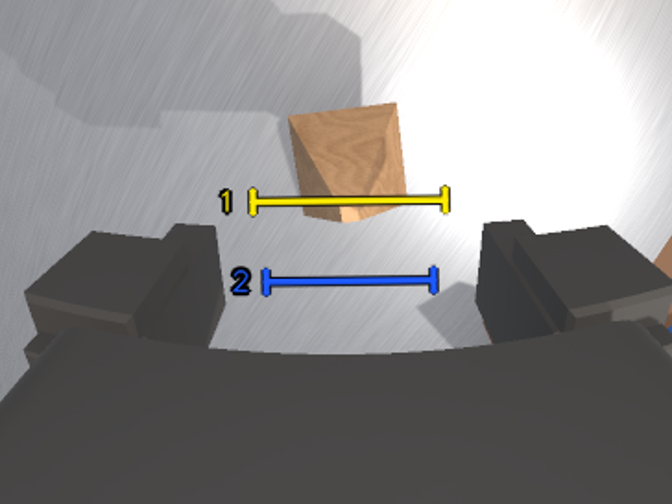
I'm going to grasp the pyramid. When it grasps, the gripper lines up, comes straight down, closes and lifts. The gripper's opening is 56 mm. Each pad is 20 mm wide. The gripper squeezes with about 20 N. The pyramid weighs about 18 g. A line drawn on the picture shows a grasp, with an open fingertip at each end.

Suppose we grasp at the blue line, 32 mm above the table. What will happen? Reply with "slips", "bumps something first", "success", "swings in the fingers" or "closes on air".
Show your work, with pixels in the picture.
Open fingertips: [266, 282] and [433, 280]
Way in: clear.
Between the pads: nothing. They close 14 mm to the side of it.
Answer: closes on air
